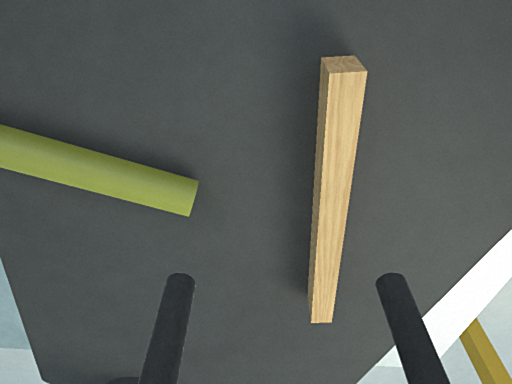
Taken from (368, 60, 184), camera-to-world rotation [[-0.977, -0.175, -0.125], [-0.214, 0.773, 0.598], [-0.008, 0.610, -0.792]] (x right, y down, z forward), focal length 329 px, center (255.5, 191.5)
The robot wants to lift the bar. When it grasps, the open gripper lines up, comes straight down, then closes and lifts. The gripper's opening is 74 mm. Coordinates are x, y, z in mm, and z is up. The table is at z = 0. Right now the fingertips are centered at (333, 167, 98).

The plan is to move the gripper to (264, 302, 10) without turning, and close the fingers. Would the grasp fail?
No.

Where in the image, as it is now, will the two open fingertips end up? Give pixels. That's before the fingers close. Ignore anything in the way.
(271, 302) and (354, 302)

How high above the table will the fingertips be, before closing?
10 mm

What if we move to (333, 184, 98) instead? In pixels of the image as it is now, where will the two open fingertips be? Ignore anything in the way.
(191, 304) and (357, 304)

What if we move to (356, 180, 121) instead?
(122, 341) and (319, 341)

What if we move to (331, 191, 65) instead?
(203, 256) and (341, 256)

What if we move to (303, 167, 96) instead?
(265, 286) and (437, 286)

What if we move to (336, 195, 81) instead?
(188, 285) and (334, 285)

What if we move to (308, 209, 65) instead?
(239, 284) and (367, 284)

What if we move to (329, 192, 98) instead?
(199, 314) and (360, 314)
